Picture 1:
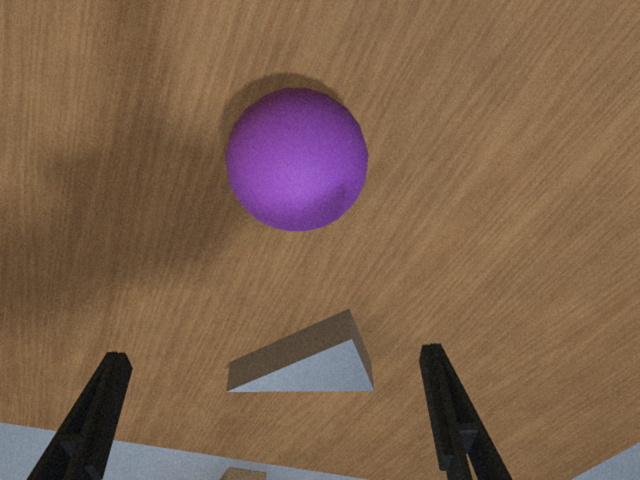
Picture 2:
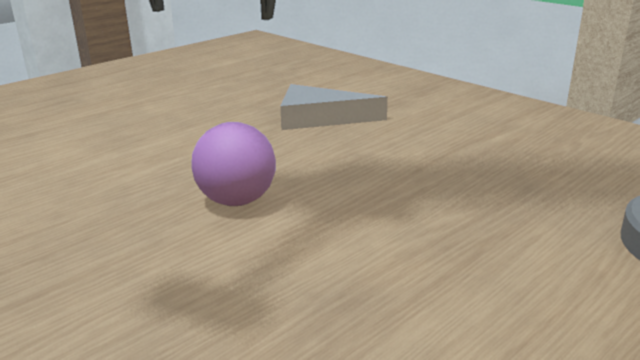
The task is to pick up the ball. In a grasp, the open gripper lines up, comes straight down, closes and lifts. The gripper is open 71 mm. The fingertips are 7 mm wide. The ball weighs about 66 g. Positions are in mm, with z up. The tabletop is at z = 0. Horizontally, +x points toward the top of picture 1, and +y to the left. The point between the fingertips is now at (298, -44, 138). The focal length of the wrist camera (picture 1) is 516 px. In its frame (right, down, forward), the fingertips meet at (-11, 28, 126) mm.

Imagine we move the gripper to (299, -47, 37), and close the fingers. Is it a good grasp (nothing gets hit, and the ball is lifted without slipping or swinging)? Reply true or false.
false

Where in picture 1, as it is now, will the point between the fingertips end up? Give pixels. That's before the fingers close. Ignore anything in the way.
(293, 129)

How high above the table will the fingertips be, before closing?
37 mm
